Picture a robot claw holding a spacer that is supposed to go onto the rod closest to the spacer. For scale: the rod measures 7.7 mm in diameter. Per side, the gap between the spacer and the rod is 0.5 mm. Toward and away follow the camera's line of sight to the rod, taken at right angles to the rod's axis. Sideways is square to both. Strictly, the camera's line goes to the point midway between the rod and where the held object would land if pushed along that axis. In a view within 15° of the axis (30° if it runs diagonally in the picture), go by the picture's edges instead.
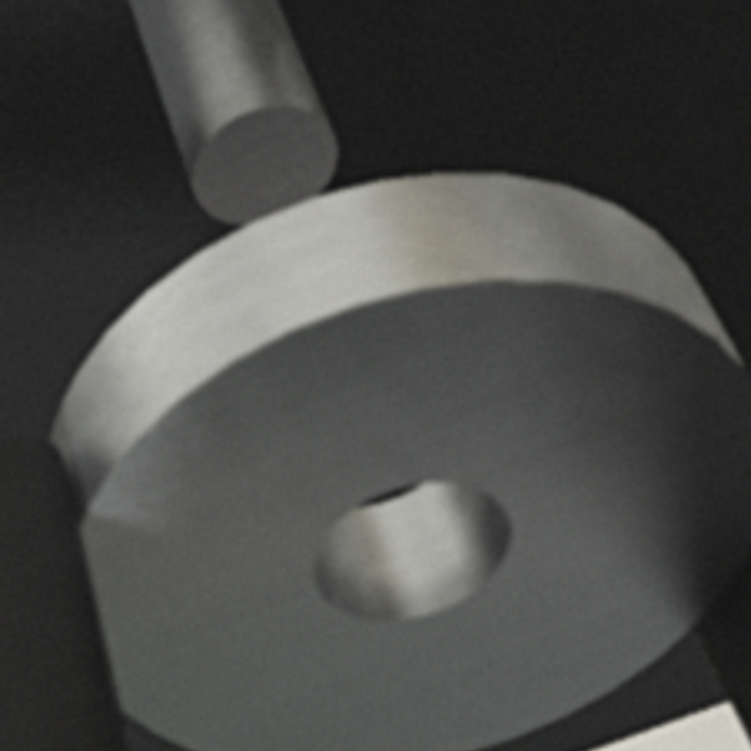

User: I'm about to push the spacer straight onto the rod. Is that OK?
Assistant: Yes. It's lined up and straight, so guide it straight on.
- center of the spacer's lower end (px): (369, 442)
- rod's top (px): (264, 167)
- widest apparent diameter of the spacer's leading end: 688 px
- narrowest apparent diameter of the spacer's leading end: 458 px
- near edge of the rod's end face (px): (243, 113)
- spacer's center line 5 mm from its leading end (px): (397, 515)
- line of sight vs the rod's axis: 38°
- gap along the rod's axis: 22.1 mm
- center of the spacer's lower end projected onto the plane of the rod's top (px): (265, 168)
